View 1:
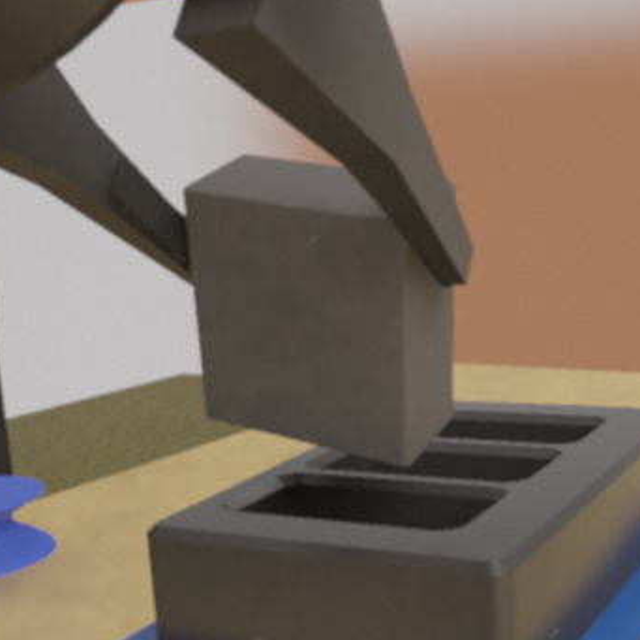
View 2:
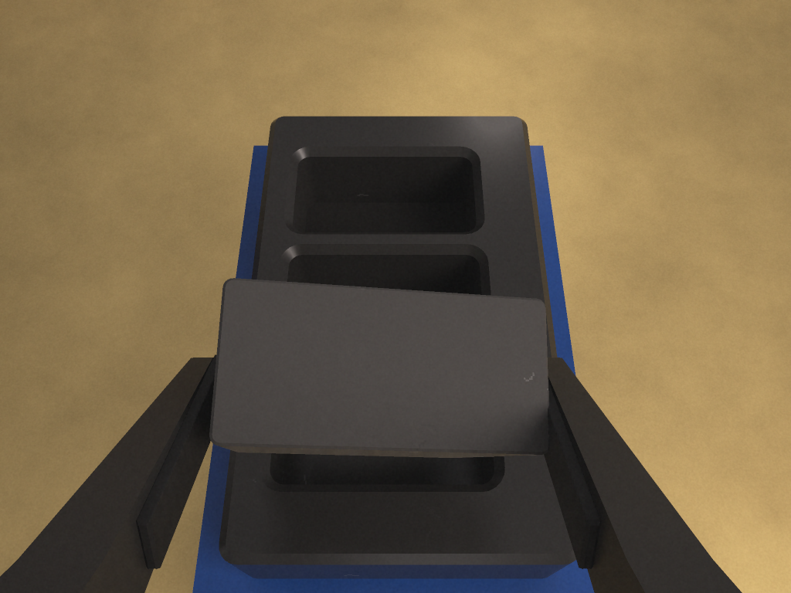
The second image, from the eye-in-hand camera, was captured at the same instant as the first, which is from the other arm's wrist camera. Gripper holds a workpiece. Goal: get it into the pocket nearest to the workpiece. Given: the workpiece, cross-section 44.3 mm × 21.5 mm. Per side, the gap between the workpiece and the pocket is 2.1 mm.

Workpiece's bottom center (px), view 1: (328, 417)
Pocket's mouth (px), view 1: (362, 498)
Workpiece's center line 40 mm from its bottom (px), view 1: (319, 223)
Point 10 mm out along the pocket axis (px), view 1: (359, 449)
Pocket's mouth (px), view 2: (382, 423)
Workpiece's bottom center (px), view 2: (350, 400)
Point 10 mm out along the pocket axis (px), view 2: (381, 408)
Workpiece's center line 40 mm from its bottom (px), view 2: (381, 373)
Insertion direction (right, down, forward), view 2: [0.00, 0.49, 0.87]
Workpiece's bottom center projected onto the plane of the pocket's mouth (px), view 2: (354, 425)
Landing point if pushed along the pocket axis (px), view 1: (334, 497)
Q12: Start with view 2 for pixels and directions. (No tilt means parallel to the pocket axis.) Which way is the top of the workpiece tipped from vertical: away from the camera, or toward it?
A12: toward
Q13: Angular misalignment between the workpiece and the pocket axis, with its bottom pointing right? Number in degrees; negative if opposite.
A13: -8
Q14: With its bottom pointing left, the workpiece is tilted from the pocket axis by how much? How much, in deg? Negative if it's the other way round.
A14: 8
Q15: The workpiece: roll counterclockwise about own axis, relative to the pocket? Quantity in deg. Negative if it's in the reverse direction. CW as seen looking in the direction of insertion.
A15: 0
